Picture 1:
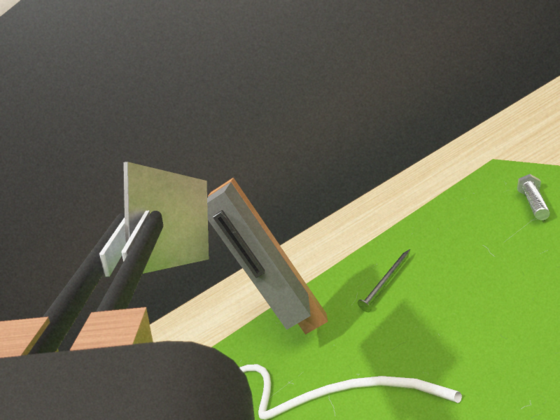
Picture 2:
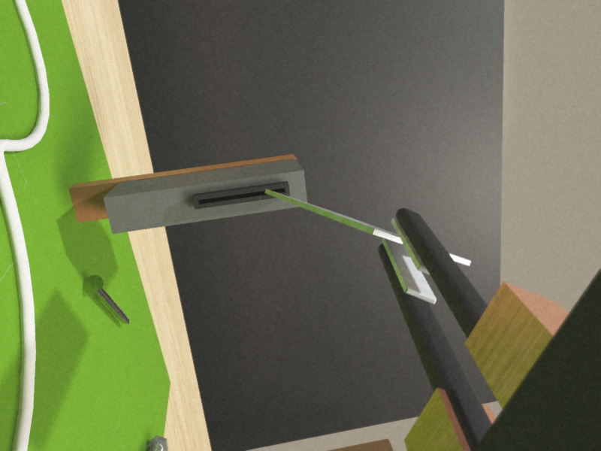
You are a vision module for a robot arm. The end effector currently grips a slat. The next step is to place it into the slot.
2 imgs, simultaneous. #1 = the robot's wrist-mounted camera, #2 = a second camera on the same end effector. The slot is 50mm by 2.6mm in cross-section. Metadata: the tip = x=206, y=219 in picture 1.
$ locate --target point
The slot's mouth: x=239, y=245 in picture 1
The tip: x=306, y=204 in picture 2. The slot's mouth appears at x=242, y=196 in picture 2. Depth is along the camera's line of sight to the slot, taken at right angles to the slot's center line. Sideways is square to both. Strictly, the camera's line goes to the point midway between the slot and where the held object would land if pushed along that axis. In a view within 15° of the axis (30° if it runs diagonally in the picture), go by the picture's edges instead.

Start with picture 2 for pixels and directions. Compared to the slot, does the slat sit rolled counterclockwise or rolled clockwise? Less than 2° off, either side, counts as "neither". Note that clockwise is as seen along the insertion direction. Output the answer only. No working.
Clockwise
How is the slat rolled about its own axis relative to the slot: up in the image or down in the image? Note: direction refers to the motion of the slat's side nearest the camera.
Up
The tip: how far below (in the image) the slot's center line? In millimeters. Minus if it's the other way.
-2
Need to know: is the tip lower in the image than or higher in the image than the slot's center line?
Higher
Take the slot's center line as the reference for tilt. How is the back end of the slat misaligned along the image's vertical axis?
Tilted up
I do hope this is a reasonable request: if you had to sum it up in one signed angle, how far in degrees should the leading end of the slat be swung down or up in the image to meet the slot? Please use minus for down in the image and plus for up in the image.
+4°
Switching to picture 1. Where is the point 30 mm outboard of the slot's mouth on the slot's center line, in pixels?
x=234, y=260
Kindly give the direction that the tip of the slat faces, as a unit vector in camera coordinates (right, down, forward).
[0.22, 0.04, 0.97]
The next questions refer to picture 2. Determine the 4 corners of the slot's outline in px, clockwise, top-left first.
x=198, y=200, x=284, y=187, x=285, y=192, x=198, y=204
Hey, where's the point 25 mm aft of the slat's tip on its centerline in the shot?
x=331, y=213
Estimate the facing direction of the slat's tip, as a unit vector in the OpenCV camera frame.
[-0.46, -0.21, 0.86]
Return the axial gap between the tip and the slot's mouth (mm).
32
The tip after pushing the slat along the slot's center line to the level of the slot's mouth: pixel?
x=298, y=190
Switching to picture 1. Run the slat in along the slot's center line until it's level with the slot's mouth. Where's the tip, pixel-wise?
x=214, y=207
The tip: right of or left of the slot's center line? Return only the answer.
Left
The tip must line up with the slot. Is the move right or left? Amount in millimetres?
27 mm right
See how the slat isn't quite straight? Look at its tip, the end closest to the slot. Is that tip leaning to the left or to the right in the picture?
Right
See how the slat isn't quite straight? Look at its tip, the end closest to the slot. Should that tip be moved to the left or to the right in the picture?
Left
